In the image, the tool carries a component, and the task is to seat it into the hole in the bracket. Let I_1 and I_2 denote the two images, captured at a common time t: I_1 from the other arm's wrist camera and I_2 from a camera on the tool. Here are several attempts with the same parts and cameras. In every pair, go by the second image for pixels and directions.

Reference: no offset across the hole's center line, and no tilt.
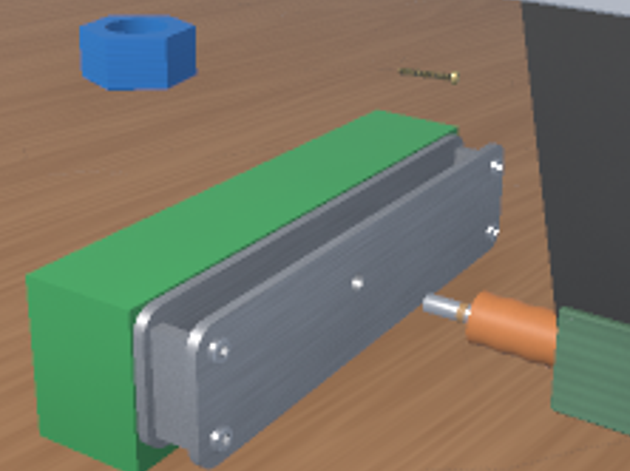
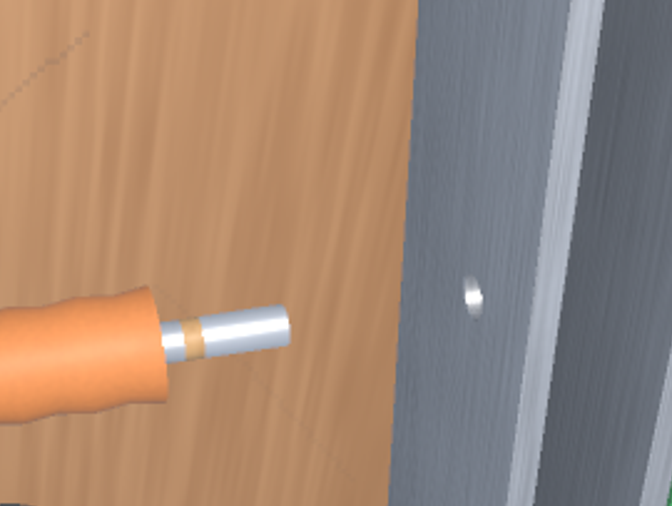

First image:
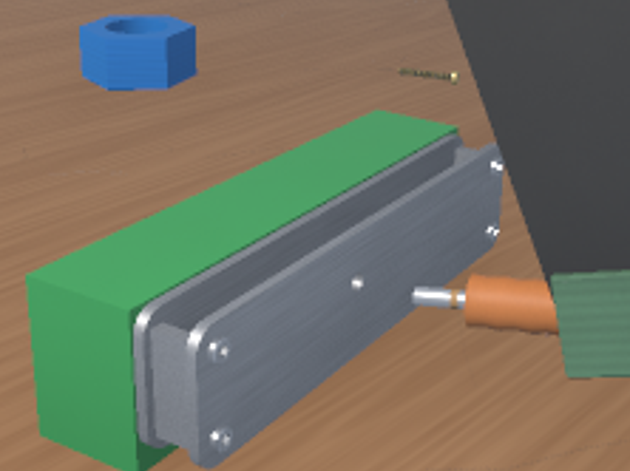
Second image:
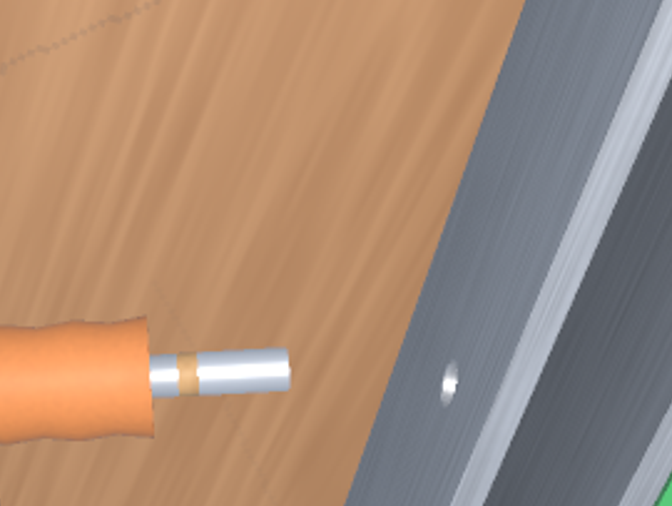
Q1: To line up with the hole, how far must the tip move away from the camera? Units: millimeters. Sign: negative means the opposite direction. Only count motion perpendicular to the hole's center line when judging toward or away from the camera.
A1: -1
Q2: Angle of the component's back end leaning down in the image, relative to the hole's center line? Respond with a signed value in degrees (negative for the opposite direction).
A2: 13
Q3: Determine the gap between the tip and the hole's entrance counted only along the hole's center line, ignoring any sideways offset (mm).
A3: 13 mm

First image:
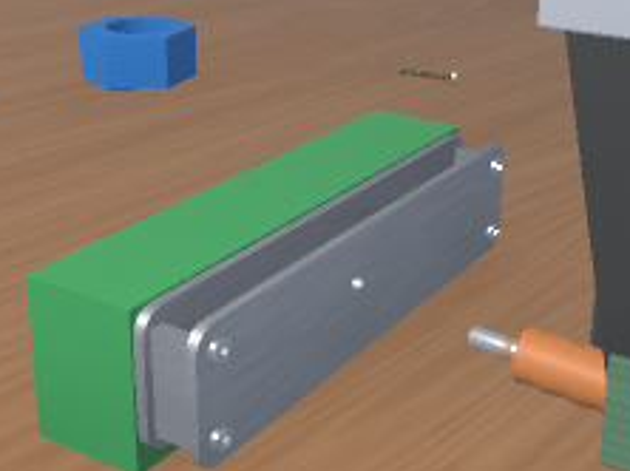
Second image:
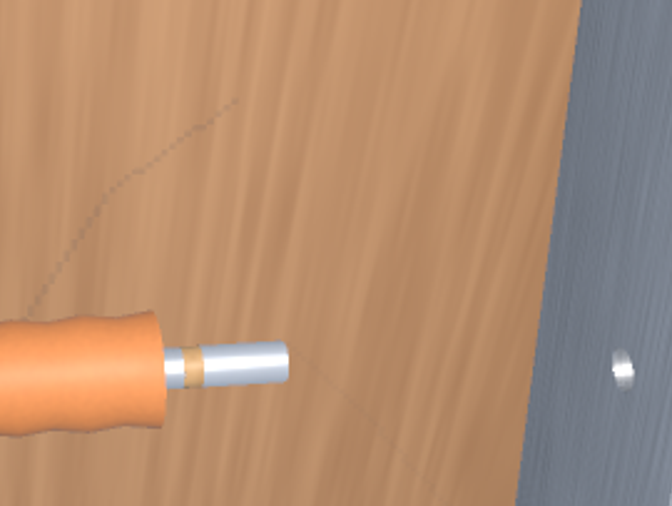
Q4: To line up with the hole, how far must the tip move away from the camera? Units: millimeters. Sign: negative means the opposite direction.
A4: 3
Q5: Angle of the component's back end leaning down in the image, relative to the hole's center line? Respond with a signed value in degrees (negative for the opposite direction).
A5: -4
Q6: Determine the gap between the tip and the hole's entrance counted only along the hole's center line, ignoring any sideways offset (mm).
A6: 30 mm

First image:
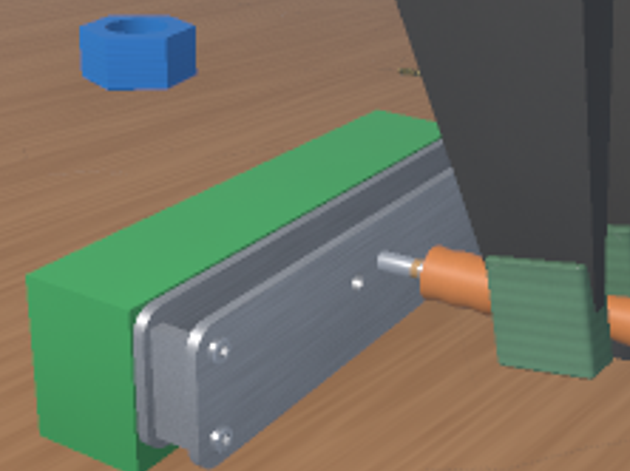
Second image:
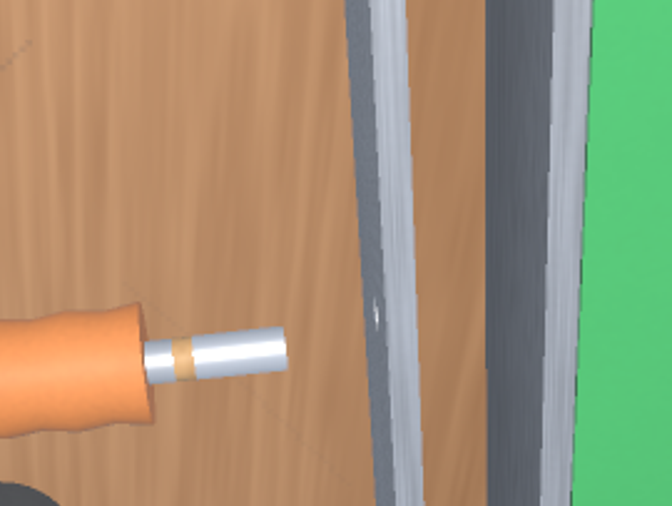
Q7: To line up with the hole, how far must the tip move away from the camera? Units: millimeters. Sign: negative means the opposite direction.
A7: 9
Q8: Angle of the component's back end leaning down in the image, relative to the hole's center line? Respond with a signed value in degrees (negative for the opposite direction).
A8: 1
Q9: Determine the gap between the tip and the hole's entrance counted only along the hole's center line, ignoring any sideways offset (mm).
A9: 8 mm

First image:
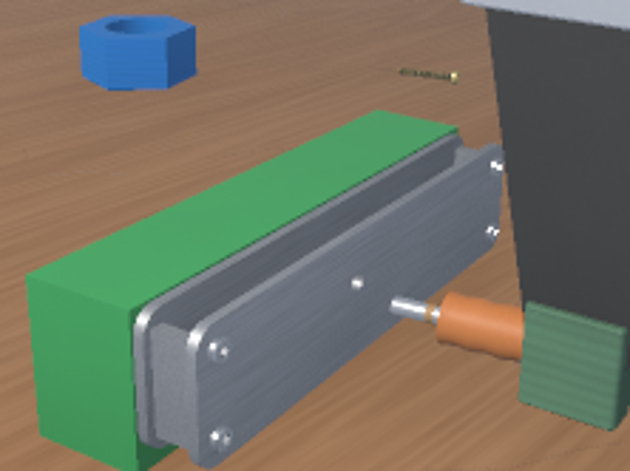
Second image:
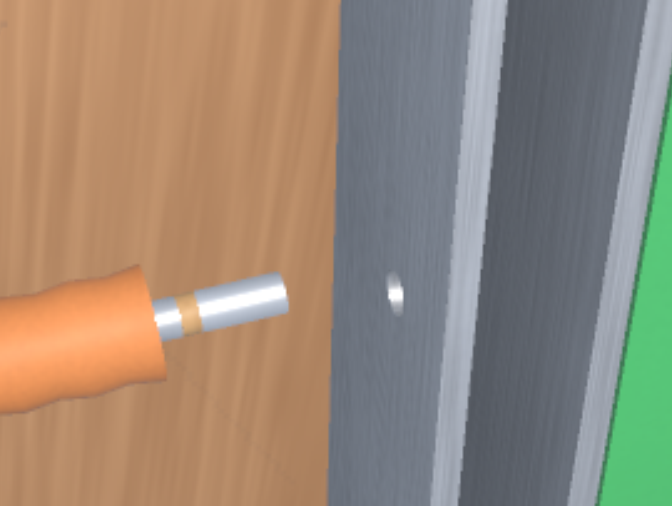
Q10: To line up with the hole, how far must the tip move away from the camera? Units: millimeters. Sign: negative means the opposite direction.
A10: -2
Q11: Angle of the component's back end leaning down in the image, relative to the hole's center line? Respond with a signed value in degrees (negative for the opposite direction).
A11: 4
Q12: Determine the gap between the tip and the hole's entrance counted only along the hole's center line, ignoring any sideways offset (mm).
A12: 9 mm

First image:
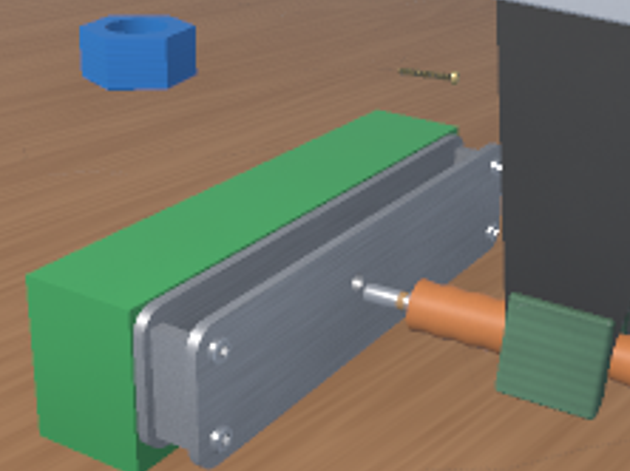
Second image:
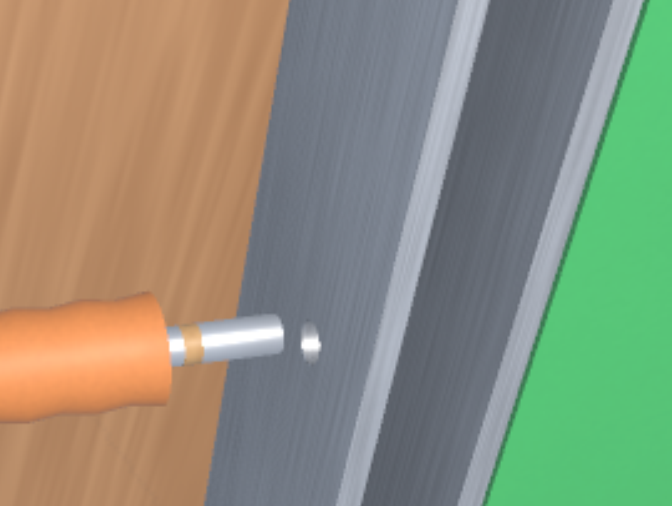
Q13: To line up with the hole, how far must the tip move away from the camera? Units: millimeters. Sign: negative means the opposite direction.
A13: -1
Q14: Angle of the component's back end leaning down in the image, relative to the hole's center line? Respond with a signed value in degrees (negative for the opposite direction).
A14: 3
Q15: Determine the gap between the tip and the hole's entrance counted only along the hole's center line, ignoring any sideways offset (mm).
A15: 3 mm
